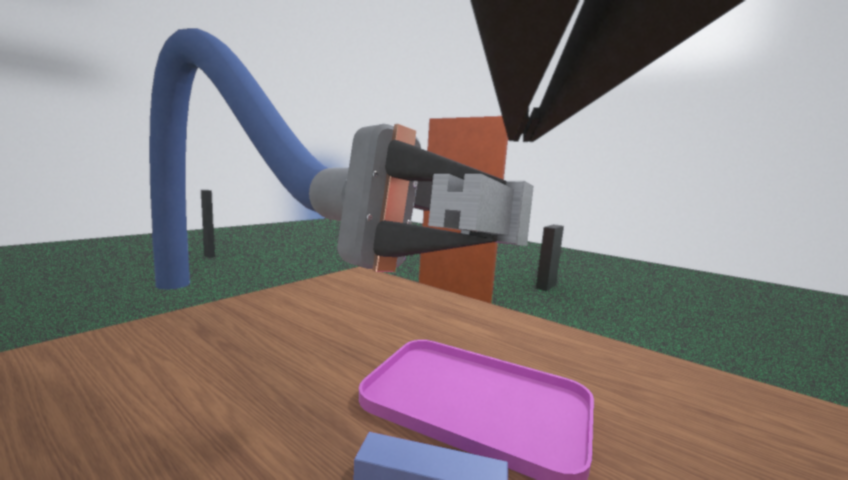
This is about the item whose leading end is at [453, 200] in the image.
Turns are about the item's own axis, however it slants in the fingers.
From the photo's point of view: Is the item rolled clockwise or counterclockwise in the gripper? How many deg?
counterclockwise, 3°
